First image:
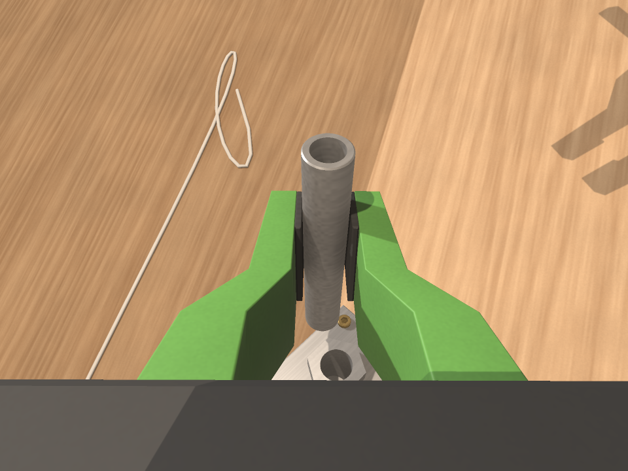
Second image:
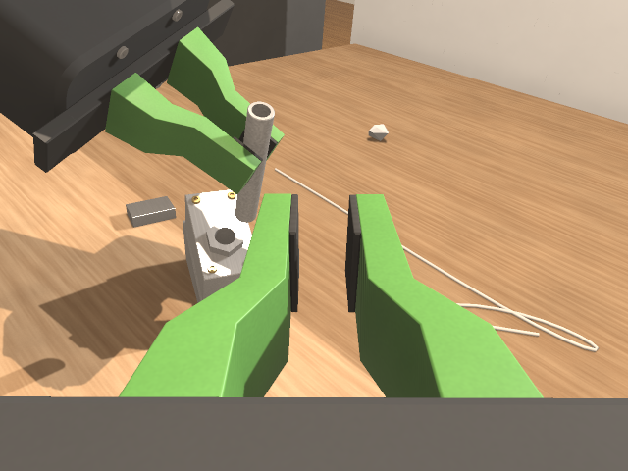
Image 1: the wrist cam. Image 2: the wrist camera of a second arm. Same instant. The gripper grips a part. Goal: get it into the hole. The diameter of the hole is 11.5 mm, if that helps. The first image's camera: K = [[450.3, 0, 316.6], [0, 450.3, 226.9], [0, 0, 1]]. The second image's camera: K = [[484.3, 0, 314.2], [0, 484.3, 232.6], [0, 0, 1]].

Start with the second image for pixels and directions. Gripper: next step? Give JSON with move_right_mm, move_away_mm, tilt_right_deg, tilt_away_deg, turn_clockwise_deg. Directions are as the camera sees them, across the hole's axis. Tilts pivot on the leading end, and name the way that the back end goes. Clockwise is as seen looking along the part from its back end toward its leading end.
{"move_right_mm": -9.6, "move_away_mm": -1.1, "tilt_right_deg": 0, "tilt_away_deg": 0, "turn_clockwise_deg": 0}

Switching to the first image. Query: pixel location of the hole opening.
(336, 364)

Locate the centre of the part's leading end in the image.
(322, 315)

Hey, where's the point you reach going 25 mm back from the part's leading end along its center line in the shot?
(323, 273)

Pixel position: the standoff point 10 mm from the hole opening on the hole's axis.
(337, 353)

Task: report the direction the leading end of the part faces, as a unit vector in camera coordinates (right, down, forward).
[-0.01, 0.62, 0.78]

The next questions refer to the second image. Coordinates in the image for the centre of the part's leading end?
(245, 213)

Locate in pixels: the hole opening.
(225, 236)

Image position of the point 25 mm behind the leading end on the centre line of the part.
(250, 183)

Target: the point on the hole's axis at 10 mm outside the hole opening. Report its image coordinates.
(226, 225)

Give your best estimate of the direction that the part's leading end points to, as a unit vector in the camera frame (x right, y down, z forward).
[-0.20, 0.56, 0.81]

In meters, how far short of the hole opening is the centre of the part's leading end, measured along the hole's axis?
0.0215 m

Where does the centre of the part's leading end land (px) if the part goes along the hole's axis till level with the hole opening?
(242, 236)

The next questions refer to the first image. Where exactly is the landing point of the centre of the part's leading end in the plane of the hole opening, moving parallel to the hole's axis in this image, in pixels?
(321, 343)

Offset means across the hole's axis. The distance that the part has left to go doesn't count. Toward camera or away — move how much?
7.6 mm toward the camera.

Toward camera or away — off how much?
7.6 mm away from the camera.
